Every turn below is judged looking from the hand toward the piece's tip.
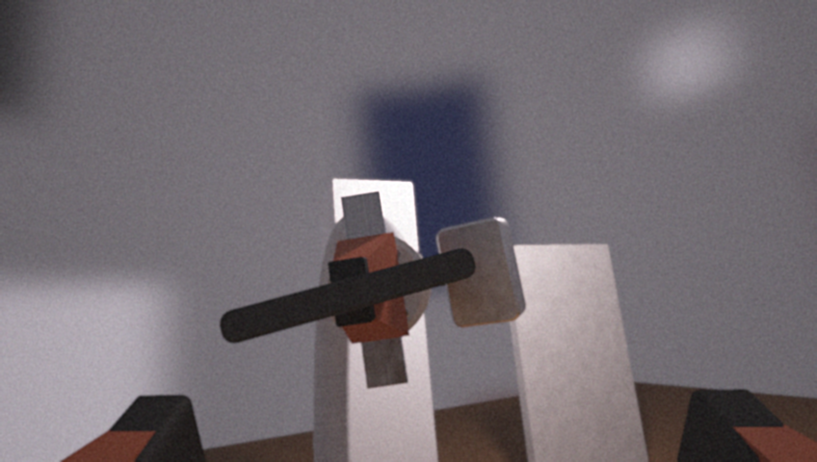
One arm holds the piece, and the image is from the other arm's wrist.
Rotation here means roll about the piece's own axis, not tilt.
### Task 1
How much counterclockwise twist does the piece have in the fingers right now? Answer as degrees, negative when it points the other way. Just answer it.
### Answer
-7
